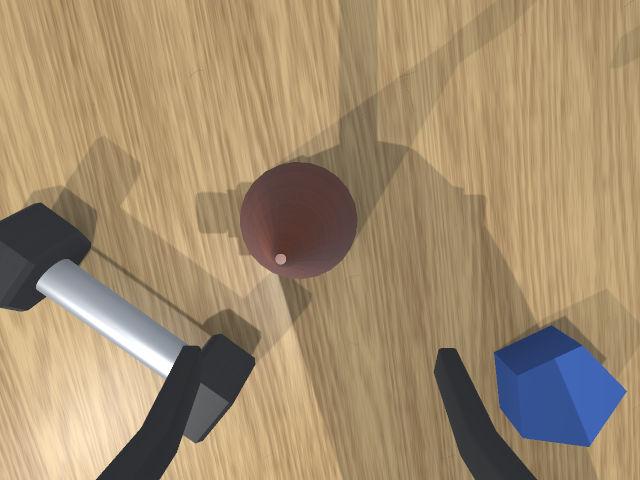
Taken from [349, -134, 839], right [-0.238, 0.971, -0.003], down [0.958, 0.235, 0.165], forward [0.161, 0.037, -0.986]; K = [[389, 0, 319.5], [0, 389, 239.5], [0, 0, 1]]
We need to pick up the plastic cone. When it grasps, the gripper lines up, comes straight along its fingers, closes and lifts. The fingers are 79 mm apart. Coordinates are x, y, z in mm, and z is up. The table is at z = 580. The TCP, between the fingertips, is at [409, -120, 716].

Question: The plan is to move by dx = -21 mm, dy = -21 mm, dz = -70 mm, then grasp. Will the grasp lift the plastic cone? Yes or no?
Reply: Yes
